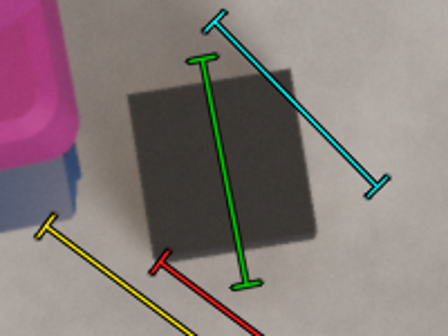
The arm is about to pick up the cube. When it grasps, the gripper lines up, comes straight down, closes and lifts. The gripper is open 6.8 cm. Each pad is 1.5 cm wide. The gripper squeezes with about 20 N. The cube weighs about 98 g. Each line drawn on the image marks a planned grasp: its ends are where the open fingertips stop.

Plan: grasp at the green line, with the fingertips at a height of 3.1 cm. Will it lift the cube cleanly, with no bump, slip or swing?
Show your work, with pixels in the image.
Open fingertips: (202, 59) and (246, 285)
Way in: clear.
The fingers overlap it by 1.7 cm from their tips.
Width at the pads: 4.7 cm
Once gripped, the pads press on it head-on.
Weight: about 98 g
Center of mass: (223, 169), 0.0 cm horizontally from the middle of where it's gripped
The pads can hold that.
Answer: Yes.
